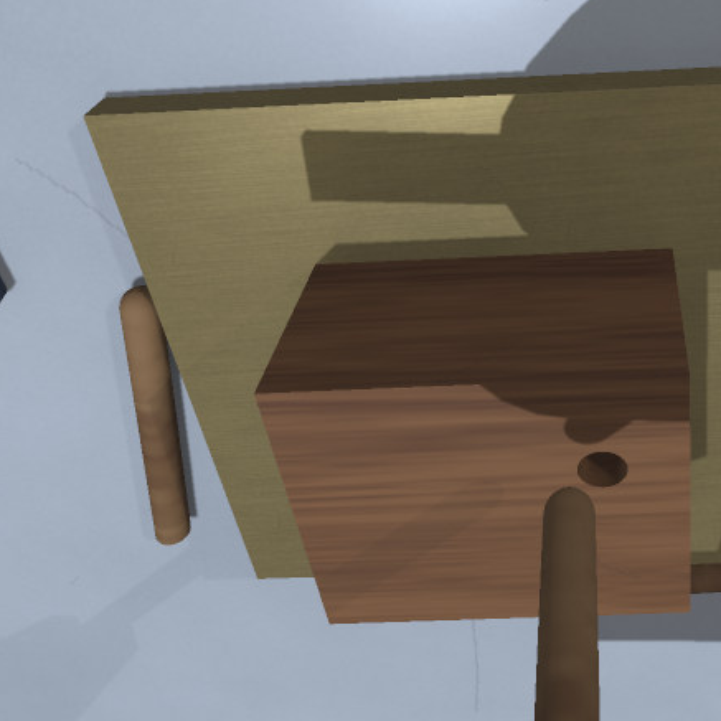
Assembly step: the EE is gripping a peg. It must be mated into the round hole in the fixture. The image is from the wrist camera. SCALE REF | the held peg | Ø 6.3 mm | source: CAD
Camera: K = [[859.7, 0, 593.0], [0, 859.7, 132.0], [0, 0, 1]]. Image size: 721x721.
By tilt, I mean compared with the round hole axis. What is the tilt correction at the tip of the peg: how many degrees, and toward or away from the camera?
3° toward the camera
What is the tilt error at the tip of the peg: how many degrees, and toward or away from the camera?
3° away from the camera
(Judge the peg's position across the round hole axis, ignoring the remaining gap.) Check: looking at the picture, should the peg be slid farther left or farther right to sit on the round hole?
Farther right
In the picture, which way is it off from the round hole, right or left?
left
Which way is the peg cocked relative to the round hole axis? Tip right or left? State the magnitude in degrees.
1° left
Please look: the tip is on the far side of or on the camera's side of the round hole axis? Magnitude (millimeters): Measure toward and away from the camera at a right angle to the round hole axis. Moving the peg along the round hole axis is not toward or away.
6.2 mm to the camera's side
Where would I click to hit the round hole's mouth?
(602,469)
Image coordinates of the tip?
(569,494)
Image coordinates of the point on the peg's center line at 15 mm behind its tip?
(568,606)
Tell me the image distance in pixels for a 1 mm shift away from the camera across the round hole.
5.1
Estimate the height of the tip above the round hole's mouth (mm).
9.1
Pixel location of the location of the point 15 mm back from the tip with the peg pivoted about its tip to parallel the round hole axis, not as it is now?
(565,611)
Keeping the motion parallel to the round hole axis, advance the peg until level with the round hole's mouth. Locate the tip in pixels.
(571,436)
